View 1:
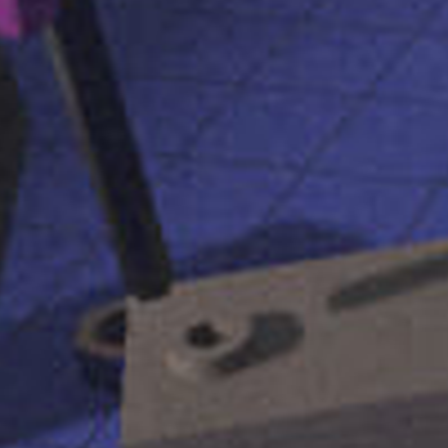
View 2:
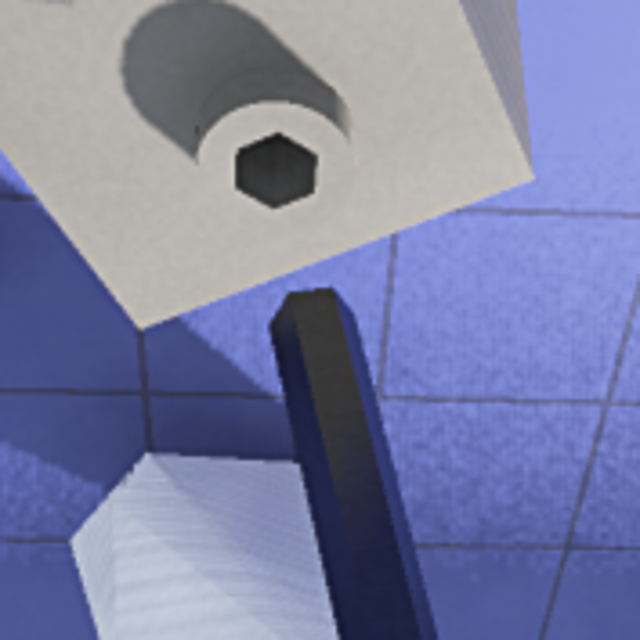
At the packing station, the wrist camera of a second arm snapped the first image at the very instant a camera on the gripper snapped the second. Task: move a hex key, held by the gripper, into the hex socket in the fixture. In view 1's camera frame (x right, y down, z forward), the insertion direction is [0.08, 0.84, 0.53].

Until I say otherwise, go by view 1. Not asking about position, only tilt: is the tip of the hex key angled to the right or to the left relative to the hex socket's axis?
Right

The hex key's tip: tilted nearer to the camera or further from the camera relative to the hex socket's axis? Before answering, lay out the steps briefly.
Tip at (152, 287)
30 mm back along its center line: (100, 121)
If it were straight, that would be at (105, 100)
The difference has a component of 17.1 px nearer to the camera
At about 3.69 px/mm, that's 17.1 / 3.69 = 4.6 mm
Its rear end leans asin(4.6 / 30) = 9° that way, so its tip points further from the camera
=> Further

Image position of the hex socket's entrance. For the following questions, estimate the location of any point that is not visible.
(207, 333)

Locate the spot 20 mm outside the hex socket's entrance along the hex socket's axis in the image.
(179, 215)

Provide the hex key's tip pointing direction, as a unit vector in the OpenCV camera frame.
[0.07, 0.75, 0.66]

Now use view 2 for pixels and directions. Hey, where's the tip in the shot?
(310, 316)

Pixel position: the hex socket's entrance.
(276, 171)

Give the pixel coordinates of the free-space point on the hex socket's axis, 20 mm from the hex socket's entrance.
(280, 376)

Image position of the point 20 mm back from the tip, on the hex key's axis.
(358, 514)

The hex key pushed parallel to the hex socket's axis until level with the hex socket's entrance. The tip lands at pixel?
(308, 228)

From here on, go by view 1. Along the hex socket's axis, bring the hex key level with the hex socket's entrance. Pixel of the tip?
(165, 340)

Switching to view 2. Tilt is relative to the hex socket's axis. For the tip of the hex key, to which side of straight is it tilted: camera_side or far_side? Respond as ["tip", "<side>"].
["tip", "far_side"]

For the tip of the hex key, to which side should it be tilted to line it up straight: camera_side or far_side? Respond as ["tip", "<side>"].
["tip", "camera_side"]
